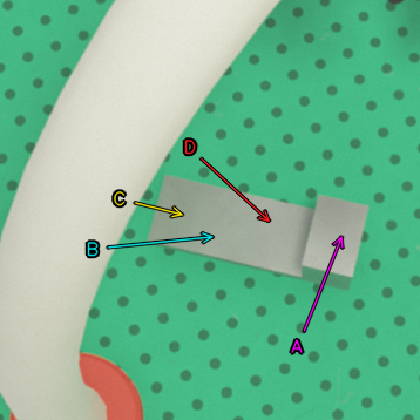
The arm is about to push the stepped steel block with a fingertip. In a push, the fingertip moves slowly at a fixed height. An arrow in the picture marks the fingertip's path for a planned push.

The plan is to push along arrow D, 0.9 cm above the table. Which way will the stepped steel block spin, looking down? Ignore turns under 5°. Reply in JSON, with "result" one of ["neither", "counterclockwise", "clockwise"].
{"result": "counterclockwise"}
